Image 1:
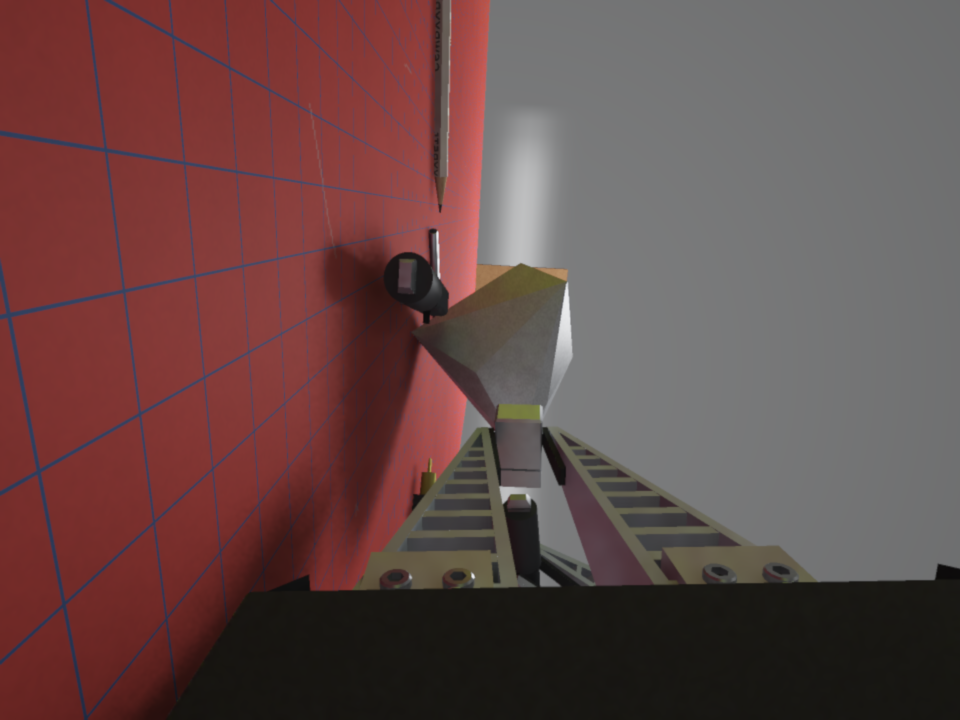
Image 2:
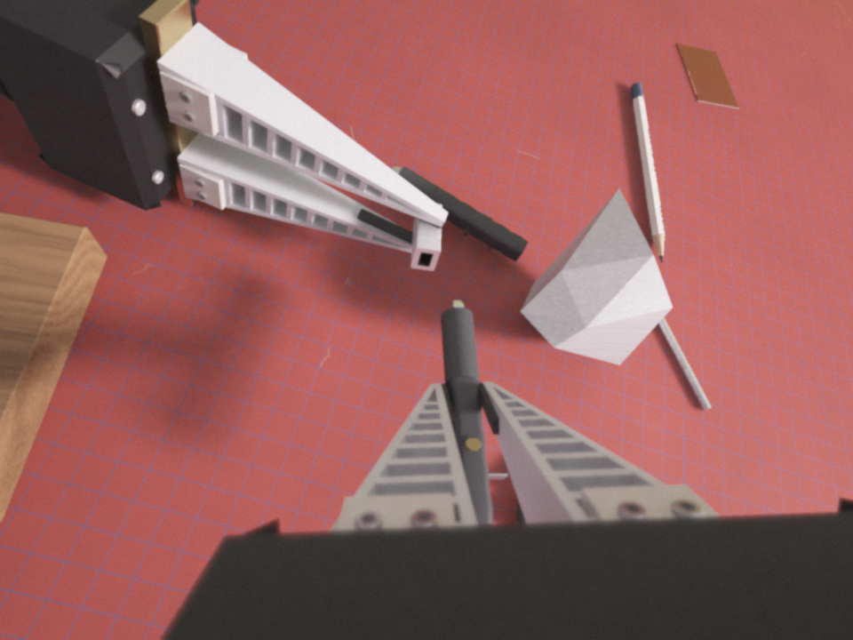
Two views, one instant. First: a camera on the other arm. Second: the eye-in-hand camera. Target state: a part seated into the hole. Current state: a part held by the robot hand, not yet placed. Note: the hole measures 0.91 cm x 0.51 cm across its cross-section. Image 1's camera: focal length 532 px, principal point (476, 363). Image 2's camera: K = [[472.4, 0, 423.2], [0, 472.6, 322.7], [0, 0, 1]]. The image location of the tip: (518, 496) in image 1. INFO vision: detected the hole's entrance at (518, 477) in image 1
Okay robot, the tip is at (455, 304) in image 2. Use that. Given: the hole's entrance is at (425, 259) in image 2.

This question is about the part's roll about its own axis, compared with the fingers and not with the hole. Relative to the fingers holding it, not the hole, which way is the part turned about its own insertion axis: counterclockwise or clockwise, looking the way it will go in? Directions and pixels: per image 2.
Clockwise

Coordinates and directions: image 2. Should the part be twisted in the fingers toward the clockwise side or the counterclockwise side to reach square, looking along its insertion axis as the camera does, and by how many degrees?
the counterclockwise side, 10 degrees

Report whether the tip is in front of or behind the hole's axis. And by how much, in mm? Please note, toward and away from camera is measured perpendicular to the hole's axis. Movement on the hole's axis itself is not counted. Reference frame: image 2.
behind, 3 mm

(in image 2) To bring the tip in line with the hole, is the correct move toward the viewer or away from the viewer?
toward

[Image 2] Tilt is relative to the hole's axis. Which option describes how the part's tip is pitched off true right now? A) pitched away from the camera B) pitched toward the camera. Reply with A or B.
A

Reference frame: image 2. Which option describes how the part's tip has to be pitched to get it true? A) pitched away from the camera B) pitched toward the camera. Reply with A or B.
B

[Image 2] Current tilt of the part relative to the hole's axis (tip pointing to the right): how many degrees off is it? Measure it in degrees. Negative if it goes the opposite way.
-4

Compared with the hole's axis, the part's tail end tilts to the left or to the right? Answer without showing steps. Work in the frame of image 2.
right

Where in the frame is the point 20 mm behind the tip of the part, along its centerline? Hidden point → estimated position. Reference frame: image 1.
(522, 537)

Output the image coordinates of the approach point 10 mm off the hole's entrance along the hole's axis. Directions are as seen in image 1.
(518, 502)

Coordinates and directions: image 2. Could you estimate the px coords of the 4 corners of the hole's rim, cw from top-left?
(420, 251), (433, 253), (429, 267), (416, 265)

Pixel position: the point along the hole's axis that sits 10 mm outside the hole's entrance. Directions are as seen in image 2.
(424, 281)

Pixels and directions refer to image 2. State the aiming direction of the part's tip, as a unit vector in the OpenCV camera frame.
[-0.04, -0.85, 0.52]

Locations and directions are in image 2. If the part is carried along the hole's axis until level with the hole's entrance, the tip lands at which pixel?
(455, 264)

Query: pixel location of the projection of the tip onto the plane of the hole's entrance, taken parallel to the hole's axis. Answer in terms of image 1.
(518, 453)
